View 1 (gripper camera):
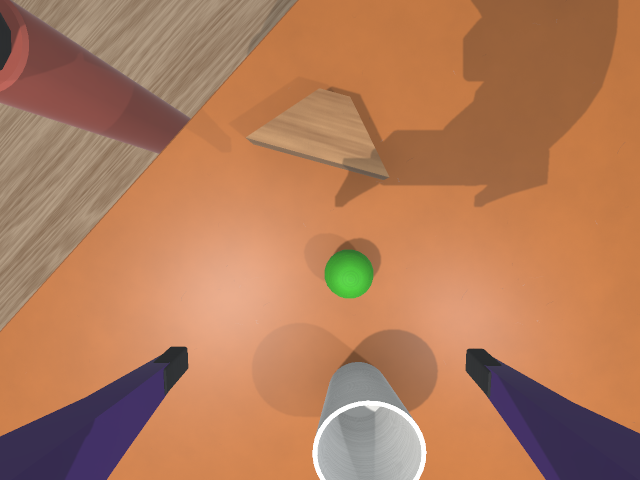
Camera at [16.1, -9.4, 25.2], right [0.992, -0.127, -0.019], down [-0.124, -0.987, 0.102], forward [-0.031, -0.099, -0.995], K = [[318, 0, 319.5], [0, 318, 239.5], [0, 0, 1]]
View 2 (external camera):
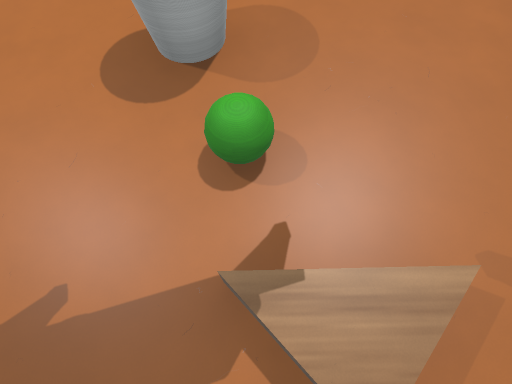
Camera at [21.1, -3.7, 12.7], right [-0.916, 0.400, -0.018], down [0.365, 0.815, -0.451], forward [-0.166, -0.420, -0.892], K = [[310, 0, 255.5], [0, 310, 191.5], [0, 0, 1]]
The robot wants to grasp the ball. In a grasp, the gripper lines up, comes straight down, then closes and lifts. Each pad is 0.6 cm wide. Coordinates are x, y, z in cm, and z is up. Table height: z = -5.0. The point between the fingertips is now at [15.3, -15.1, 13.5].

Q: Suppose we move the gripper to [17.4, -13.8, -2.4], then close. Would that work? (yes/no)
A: no

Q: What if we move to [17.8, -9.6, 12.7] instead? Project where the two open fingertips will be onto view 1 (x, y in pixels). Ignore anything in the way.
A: [236, 207] and [510, 207]

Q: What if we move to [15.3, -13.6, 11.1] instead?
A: [205, 301] and [439, 302]

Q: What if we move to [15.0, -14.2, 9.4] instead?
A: [213, 304] and [421, 305]

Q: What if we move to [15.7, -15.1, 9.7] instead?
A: [227, 321] and [439, 322]

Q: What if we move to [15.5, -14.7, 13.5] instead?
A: [191, 347] and [469, 349]

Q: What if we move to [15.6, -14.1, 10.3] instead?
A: [219, 307] and [441, 308]

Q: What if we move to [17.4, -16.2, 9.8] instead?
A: [263, 338] and [476, 340]
